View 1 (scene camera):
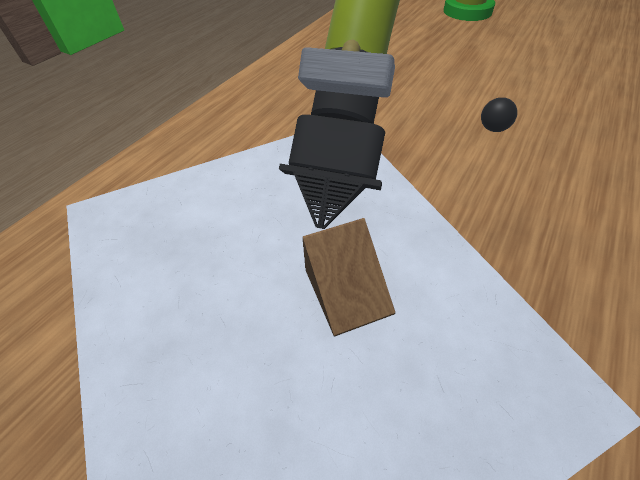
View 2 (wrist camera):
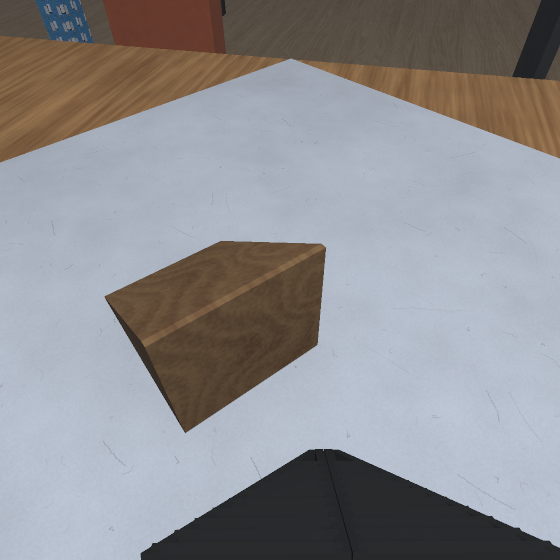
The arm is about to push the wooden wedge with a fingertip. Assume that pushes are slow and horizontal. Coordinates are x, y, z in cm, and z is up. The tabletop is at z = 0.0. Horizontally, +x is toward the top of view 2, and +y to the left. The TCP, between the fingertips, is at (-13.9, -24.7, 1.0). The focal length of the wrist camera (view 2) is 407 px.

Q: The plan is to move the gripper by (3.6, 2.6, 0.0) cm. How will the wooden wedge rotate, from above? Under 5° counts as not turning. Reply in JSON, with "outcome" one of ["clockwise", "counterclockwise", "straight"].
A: {"outcome": "straight"}

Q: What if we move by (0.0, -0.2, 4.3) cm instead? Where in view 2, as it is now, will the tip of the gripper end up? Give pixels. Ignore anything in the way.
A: (348, 378)

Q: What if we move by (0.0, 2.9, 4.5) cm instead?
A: (188, 374)
